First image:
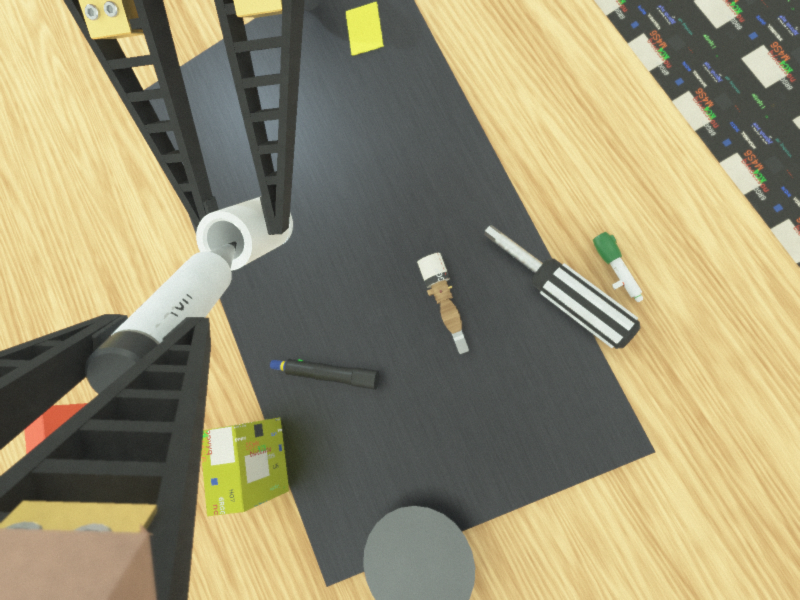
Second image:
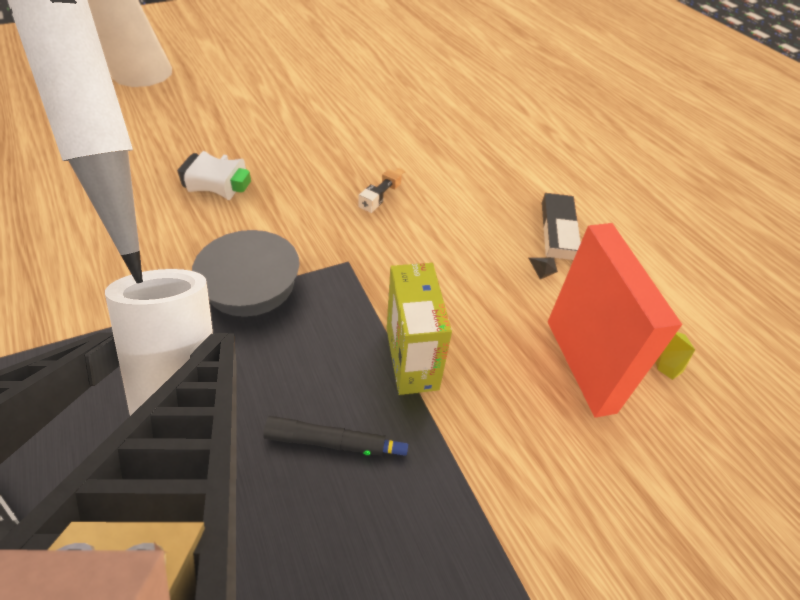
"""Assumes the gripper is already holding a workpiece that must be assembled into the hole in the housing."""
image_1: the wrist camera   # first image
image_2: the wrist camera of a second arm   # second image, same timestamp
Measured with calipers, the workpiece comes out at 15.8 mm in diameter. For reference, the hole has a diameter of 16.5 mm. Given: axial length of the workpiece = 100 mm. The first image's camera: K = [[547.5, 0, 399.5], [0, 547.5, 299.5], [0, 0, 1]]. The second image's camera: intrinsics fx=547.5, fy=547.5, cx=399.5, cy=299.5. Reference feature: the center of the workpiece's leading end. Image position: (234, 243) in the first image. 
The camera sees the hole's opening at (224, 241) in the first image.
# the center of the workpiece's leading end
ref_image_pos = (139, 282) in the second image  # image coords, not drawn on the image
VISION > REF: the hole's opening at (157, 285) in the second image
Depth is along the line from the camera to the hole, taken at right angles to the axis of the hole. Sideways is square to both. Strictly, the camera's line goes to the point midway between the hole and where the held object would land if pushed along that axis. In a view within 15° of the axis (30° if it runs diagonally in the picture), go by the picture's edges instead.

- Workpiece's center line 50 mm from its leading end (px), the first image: (191, 292)
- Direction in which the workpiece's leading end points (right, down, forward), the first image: [0.00, -0.41, 0.91]
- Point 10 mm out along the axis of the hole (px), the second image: (151, 248)
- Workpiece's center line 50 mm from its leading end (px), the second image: (74, 81)
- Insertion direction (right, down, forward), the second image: [-0.03, 0.92, 0.40]
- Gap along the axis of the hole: 0.0003 m
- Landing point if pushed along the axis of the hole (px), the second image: (139, 283)
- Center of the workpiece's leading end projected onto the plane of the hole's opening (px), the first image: (235, 242)

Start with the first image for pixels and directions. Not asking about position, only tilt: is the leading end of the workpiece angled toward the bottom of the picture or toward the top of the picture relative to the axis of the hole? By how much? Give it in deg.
Up, 10°

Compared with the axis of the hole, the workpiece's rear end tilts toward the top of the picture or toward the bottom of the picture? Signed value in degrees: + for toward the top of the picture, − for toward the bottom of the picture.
-10

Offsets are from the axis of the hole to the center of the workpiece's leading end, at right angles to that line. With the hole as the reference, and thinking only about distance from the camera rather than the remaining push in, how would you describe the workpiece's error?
Closer to the camera than the target

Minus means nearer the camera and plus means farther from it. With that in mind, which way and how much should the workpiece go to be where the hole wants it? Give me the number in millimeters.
+4.3 mm

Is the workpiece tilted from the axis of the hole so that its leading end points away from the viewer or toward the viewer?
Away

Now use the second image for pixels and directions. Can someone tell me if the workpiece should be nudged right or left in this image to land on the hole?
It should be nudged right.

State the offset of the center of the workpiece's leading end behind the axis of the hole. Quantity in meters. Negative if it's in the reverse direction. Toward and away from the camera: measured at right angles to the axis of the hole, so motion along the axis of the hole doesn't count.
0.0029
